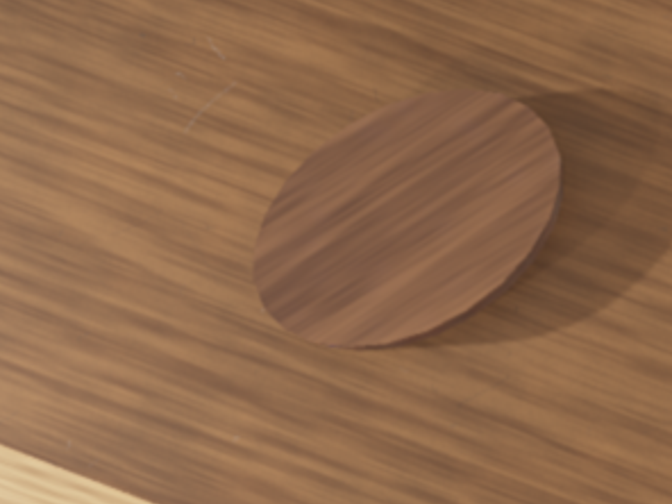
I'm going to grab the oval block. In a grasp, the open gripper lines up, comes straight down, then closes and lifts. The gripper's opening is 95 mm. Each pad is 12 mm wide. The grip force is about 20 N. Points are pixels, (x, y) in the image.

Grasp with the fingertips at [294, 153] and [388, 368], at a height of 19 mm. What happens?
It's held firmly, and lifts cleanly.
